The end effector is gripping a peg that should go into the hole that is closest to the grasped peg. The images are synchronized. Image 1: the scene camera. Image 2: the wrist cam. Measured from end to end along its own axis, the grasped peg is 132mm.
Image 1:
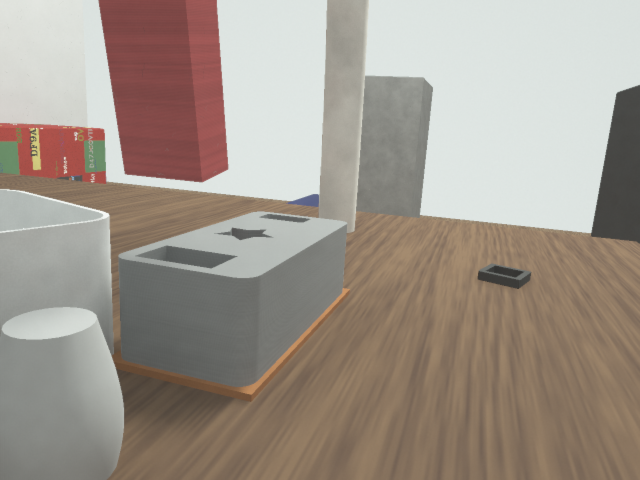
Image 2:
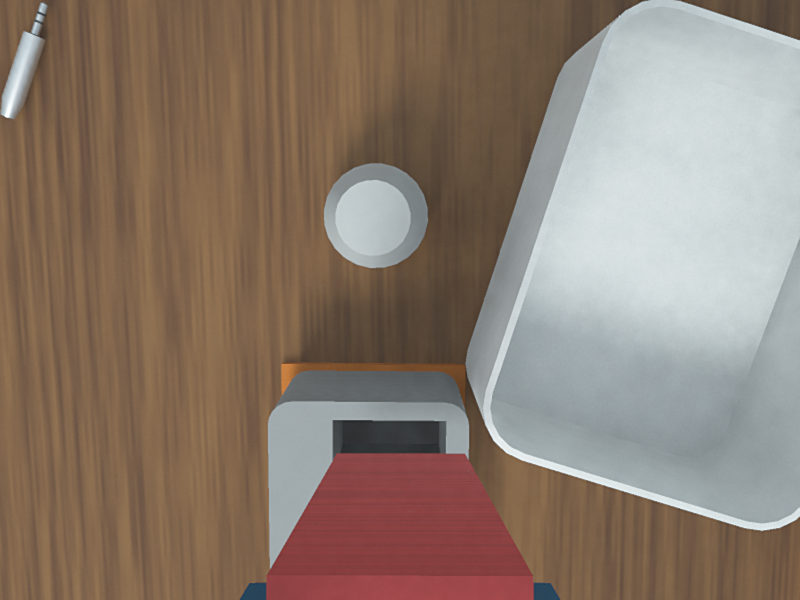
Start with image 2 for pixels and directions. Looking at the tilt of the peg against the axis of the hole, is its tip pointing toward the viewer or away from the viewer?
Away
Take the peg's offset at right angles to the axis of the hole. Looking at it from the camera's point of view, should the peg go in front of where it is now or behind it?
behind
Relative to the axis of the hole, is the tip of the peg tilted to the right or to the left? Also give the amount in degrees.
0°
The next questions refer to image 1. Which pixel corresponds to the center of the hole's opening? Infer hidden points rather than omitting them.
(187, 256)
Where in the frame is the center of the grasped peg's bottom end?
(177, 171)
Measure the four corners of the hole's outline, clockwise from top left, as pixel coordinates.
(134, 256), (166, 245), (237, 256), (211, 268)
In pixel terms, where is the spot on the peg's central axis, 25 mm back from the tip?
(171, 119)
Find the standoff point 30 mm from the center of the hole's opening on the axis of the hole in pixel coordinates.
(187, 196)
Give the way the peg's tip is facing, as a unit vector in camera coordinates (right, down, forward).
[-0.01, 0.92, 0.38]
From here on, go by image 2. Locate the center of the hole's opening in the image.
(389, 453)
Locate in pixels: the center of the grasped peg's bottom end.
(400, 491)
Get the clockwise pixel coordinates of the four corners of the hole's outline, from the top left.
(332, 419), (446, 420), (445, 486), (332, 485)
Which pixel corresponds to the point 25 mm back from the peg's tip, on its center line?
(400, 508)
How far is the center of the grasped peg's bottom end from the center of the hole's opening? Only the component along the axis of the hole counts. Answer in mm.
41.8 mm
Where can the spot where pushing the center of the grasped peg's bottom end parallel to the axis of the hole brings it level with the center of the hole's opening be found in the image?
(400, 450)
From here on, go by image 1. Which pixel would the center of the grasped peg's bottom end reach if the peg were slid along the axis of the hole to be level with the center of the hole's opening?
(178, 255)
